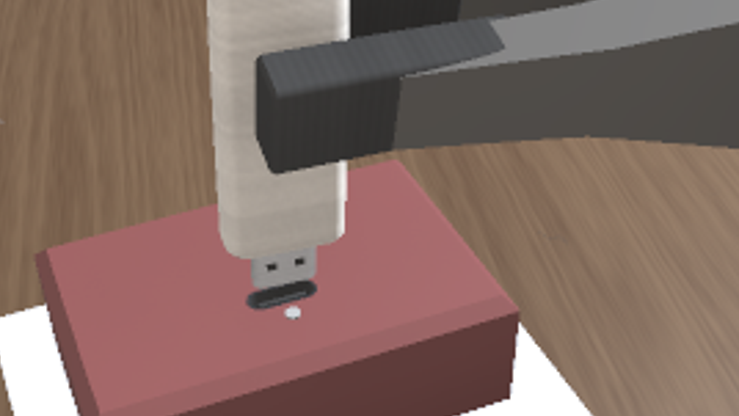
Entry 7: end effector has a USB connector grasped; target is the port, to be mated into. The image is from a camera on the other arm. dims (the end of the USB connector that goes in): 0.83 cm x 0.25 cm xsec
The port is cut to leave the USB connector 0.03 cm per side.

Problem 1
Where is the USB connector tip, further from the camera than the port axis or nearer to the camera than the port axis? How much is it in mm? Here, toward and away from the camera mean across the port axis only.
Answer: Nearer, 1.8 mm

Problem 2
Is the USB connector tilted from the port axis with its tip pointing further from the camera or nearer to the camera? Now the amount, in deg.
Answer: Nearer, 1°

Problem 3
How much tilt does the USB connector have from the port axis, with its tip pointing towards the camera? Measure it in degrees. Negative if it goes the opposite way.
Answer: 1
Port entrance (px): [281, 294]
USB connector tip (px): [283, 279]
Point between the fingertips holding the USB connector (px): [242, 66]
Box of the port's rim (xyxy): [249, 281, 314, 308]
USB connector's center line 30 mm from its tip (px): [279, 69]

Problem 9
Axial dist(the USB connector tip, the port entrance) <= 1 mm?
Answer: No
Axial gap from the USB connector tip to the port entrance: 4.1 mm
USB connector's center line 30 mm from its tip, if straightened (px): [270, 72]
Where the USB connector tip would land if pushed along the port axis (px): [285, 303]
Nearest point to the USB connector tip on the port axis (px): [279, 270]
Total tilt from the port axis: 2°
